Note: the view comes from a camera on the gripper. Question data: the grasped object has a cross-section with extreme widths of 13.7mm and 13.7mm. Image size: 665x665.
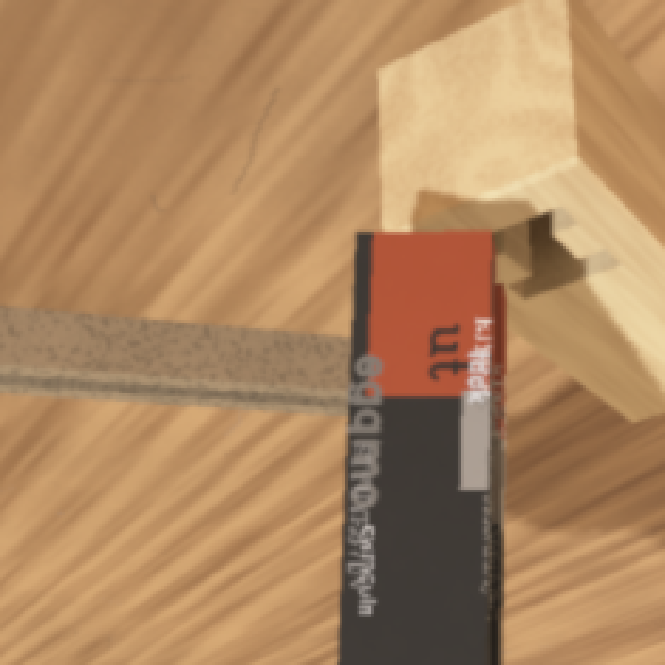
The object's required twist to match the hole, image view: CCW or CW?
CCW

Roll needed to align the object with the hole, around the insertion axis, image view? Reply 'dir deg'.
ccw 28

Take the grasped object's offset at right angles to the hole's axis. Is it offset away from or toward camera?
Toward

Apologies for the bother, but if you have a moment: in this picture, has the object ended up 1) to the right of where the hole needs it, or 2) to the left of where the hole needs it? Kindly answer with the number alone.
2

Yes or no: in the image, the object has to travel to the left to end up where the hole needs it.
No

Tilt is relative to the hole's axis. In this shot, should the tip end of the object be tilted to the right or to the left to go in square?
It should be tilted to the left.

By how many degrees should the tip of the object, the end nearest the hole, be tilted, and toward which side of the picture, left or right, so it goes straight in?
3° to the left

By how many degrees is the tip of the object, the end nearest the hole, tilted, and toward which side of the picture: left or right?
3° to the right

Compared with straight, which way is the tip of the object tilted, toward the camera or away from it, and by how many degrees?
Toward the camera, 2°

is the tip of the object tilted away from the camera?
no

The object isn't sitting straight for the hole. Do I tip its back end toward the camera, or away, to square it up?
Toward
